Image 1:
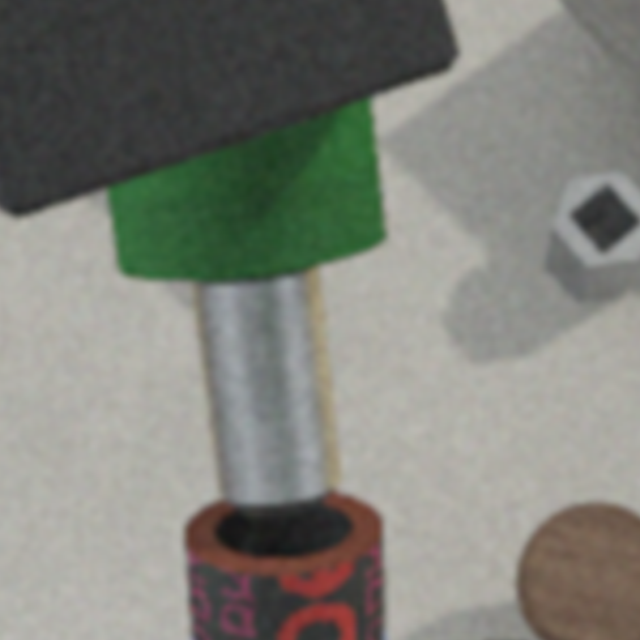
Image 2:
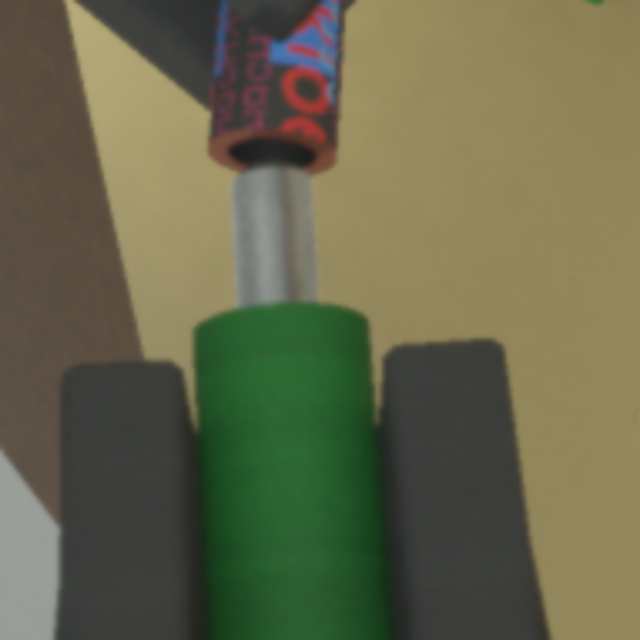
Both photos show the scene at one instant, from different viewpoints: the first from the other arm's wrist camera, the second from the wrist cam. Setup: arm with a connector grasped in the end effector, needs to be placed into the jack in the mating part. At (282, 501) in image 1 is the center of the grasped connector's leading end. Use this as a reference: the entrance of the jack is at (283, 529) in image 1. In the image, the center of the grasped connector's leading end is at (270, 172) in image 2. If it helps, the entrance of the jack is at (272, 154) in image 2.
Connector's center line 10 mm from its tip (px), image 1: (254, 274)
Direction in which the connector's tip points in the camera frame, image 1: [0.13, 0.96, 0.24]
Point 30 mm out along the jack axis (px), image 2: (236, 606)
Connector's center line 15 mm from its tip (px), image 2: (284, 390)
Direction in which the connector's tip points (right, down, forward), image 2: [-0.05, -0.91, 0.40]
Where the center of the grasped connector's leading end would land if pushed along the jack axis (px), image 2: (272, 154)
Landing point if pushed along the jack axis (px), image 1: (283, 529)

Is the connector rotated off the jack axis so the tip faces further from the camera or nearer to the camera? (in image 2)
Further

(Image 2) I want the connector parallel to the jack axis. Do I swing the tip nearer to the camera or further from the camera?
Nearer

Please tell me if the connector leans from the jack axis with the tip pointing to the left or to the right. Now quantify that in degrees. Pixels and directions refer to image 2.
7° left

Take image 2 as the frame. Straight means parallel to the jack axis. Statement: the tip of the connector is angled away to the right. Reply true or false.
false
